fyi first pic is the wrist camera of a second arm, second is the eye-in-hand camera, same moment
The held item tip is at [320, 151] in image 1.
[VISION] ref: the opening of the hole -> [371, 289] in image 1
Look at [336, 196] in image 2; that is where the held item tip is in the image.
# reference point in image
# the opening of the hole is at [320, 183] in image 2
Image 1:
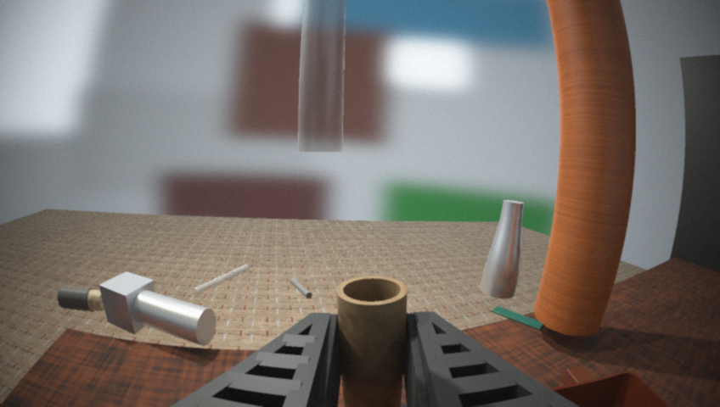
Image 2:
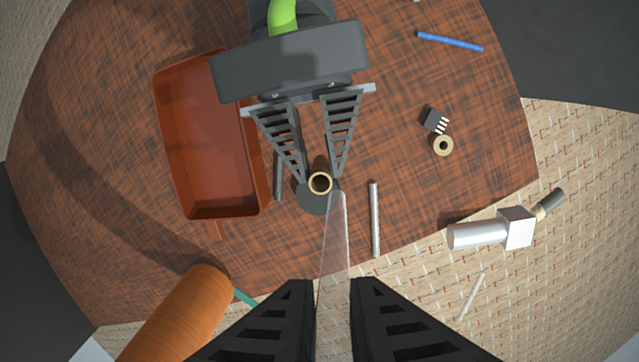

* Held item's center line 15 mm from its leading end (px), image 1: [321, 75]
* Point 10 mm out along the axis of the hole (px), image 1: [371, 243]
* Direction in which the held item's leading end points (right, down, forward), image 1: [-0.01, 0.98, 0.17]
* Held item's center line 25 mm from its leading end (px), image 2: [336, 216]
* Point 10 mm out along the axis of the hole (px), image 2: [320, 189]
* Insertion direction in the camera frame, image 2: [0.03, -0.31, 0.95]
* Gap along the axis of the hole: 28.2 mm
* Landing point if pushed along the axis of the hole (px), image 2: [335, 179]
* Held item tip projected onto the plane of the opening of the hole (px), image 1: [326, 290]

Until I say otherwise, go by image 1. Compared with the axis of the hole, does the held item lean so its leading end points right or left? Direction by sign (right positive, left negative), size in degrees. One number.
-2

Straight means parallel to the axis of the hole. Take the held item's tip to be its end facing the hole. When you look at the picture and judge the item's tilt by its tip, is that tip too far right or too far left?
The tip is too far left.

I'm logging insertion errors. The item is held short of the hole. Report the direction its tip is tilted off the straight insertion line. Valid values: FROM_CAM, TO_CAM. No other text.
FROM_CAM

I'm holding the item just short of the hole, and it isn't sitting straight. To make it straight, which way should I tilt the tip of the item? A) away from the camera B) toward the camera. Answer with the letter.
B

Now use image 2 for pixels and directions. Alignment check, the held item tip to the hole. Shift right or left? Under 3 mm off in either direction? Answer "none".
Left

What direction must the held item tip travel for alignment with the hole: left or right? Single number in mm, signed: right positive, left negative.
-9.2

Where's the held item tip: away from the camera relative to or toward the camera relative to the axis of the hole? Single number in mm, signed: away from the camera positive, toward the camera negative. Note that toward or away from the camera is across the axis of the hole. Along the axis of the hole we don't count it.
-2.3
